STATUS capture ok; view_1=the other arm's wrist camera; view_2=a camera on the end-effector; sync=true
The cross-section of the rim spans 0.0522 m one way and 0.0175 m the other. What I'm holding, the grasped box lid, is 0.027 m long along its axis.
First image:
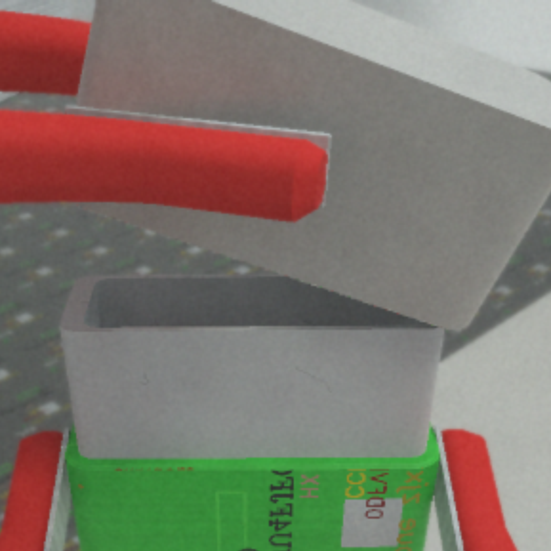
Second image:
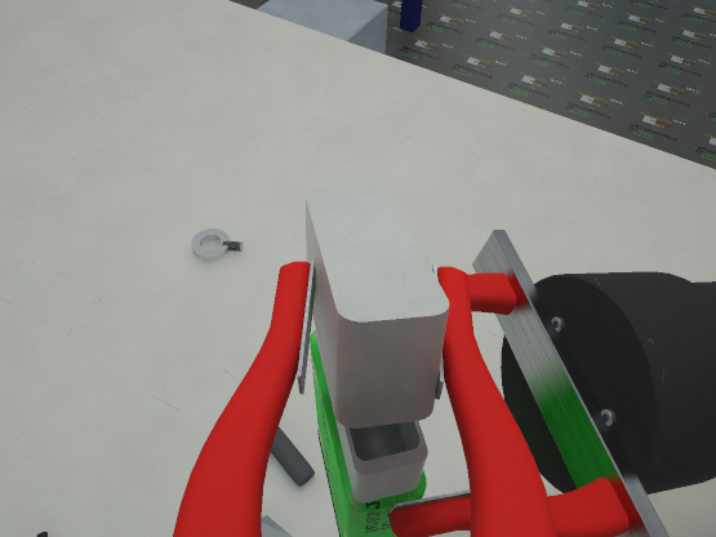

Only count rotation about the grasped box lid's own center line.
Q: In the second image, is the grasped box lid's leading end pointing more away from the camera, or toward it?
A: away
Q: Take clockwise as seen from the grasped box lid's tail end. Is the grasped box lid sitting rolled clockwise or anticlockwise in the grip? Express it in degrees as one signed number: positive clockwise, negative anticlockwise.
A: -13
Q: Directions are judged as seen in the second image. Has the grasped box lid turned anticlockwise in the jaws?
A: yes
